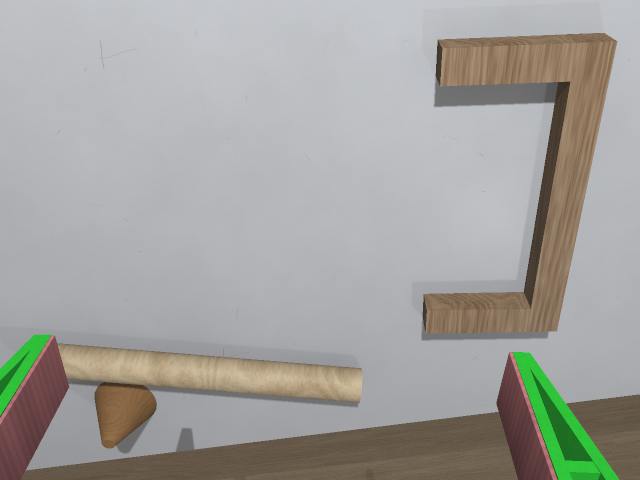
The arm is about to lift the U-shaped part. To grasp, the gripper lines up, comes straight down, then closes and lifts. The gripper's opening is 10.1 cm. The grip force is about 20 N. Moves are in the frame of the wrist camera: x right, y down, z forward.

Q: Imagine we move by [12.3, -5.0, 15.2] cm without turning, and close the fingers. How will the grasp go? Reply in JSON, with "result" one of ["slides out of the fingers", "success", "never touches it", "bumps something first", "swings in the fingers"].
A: {"result": "success"}

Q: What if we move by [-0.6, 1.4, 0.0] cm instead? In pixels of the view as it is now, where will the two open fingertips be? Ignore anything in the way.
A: [36, 420] and [476, 437]

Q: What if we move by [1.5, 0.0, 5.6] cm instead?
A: [183, 326] and [496, 338]

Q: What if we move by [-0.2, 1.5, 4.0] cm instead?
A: [113, 383] and [453, 396]

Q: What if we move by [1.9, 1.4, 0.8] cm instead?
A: [155, 412] and [572, 428]

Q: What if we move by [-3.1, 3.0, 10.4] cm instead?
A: [97, 382] and [347, 392]

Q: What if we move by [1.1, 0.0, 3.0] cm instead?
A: [147, 340] and [509, 353]

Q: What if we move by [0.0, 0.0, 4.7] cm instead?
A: [128, 330] and [455, 342]

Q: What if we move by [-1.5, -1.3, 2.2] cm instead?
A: [41, 298] and [420, 311]
